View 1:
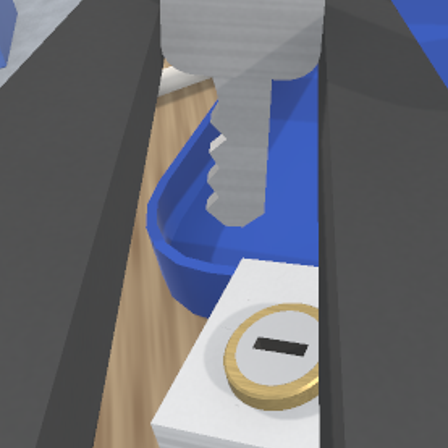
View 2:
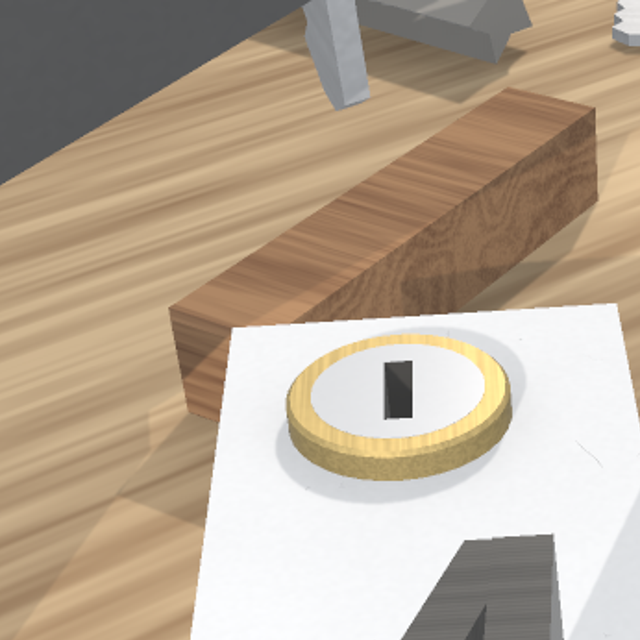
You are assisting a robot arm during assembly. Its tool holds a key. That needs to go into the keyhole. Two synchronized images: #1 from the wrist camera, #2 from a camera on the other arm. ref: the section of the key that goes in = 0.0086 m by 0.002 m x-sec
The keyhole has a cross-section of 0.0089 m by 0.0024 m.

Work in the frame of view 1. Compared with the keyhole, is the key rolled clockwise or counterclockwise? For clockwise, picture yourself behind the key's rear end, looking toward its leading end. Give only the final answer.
counterclockwise
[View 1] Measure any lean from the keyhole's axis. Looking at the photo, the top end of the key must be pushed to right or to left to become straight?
left
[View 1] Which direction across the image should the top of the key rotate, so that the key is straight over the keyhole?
Left
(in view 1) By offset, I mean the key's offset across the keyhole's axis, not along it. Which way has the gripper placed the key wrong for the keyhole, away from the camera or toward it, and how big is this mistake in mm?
Toward the camera, 1.3 mm.
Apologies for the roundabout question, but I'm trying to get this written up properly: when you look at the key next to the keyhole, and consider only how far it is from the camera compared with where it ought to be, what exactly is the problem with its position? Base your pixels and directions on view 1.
It's too close to the camera
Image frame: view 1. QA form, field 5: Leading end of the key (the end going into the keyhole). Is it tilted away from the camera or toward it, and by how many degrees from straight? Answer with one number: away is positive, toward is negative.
12°
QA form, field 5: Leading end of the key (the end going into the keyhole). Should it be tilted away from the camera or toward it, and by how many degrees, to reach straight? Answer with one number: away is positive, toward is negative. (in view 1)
-12°
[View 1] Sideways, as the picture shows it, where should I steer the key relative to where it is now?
Further right
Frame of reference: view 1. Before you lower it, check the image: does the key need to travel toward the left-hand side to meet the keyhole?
No
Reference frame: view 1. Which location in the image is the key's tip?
(234, 221)
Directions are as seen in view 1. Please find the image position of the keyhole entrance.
(280, 346)
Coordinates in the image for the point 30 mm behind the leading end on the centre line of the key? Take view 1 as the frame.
(240, 58)
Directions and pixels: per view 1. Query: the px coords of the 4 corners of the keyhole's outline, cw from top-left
(257, 336), (308, 344), (303, 356), (252, 348)
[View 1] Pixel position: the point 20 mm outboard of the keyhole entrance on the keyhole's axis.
(250, 246)
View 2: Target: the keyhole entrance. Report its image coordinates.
(398, 389)
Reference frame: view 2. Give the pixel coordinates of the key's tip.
(342, 96)
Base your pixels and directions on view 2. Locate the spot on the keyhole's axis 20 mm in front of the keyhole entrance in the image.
(374, 173)
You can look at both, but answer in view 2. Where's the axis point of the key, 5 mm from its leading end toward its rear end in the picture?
(332, 44)
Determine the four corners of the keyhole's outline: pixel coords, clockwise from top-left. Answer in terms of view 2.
(384, 362), (412, 360), (412, 418), (383, 420)
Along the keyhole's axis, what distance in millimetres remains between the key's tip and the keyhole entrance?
26.4 mm
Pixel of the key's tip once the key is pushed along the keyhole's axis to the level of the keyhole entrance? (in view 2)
(377, 390)
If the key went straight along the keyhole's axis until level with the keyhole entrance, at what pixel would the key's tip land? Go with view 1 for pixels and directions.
(275, 355)
